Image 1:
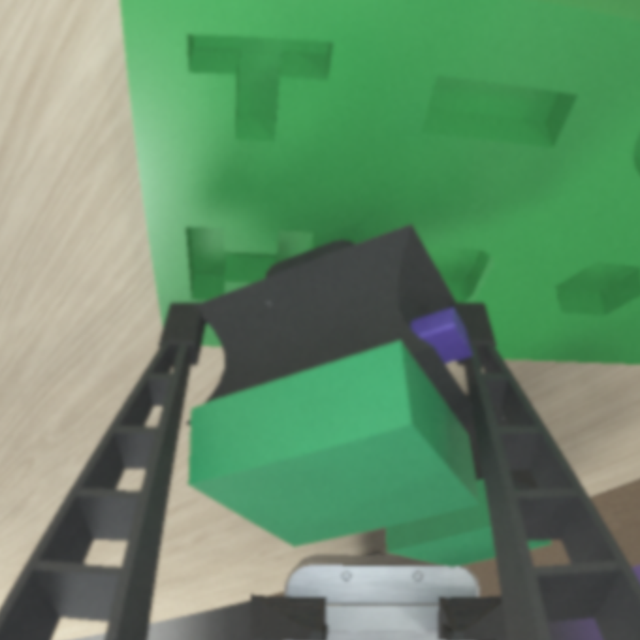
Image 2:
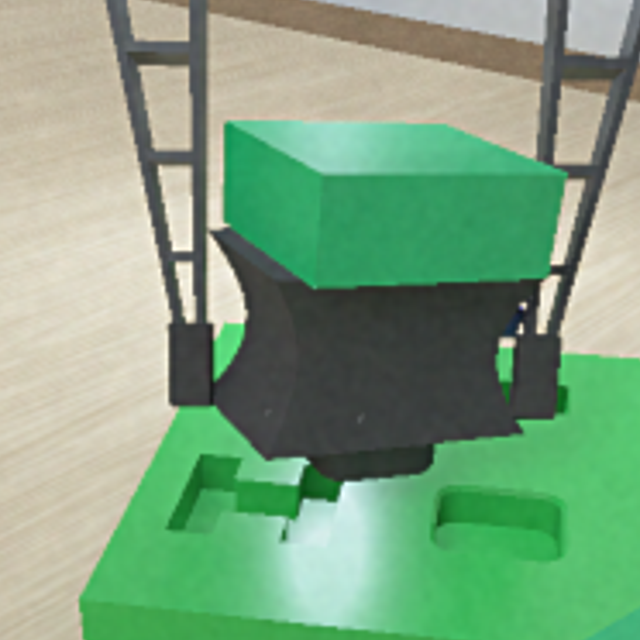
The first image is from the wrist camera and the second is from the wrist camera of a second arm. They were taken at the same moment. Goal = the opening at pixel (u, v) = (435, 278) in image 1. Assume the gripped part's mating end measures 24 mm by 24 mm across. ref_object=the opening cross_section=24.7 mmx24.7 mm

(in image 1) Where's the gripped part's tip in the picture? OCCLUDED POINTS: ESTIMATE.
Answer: (326, 279)
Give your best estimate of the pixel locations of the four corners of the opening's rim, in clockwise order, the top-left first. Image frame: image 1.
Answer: (397, 246), (494, 253), (468, 307), (380, 302)
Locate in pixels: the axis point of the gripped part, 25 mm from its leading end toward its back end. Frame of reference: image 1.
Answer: (333, 367)
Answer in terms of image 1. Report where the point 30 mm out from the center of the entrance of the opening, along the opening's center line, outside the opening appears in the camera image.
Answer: (446, 382)
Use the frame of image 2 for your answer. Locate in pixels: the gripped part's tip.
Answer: (358, 454)
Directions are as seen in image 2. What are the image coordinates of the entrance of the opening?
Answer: (500, 521)
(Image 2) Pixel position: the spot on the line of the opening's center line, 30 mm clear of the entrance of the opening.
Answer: (521, 375)
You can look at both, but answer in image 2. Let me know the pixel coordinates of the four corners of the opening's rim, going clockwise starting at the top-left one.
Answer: (441, 484), (562, 496), (564, 561), (432, 548)
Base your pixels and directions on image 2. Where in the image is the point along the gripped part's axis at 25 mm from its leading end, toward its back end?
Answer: (372, 327)
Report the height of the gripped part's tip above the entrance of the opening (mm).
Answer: 7.5
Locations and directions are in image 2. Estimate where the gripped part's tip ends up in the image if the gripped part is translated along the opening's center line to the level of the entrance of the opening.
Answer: (357, 488)
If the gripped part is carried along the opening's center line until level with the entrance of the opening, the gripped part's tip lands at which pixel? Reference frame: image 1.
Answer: (326, 254)
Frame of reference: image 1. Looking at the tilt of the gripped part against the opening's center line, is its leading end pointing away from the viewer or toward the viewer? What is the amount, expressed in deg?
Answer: 5° away
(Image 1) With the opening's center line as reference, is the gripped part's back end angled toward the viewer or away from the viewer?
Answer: toward
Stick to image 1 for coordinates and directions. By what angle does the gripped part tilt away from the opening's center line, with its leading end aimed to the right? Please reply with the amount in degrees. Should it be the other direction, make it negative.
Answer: -3
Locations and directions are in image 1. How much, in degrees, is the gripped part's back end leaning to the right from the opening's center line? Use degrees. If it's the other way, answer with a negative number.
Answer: 3
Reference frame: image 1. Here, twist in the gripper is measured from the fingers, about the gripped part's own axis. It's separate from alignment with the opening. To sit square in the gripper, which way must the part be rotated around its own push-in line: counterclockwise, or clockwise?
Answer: It must be rotated clockwise, by 26 degrees.
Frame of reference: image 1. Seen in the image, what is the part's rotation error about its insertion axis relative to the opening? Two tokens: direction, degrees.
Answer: anticlockwise 32
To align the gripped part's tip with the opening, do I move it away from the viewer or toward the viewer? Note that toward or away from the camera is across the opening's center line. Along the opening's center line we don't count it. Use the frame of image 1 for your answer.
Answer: away
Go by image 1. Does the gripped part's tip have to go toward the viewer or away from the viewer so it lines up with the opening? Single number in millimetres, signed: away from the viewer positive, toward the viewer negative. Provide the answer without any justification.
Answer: 13.2
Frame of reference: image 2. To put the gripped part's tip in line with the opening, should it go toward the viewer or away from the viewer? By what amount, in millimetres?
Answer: 8.1 mm toward
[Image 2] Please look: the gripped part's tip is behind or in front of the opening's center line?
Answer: behind
